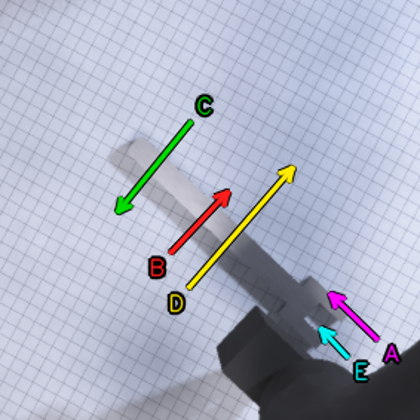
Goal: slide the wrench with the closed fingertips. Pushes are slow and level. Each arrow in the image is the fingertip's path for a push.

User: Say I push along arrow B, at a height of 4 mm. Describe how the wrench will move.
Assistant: It slides, and turns clockwise by about 20° (seen from above).
